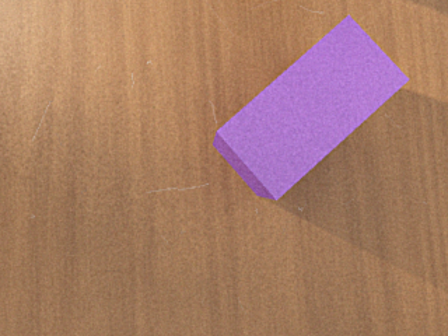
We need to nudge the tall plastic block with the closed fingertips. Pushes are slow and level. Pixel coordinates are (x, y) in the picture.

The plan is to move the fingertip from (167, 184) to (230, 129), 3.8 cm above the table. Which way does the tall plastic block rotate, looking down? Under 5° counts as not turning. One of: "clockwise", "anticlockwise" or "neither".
clockwise
